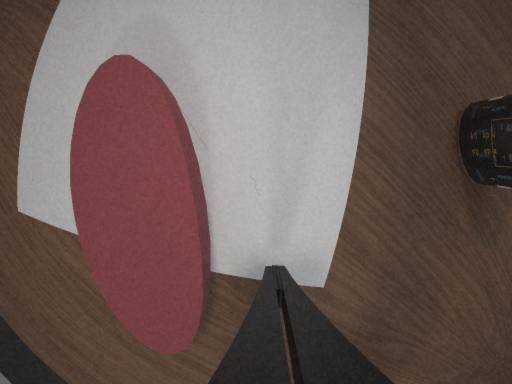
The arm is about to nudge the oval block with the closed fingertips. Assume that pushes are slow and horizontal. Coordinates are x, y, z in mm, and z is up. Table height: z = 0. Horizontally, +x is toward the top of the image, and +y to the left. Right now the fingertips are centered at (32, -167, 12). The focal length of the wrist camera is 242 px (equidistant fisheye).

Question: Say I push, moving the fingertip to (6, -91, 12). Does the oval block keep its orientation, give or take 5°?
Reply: No.

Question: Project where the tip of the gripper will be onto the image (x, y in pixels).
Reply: (154, 304)

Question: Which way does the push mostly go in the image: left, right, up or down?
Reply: left
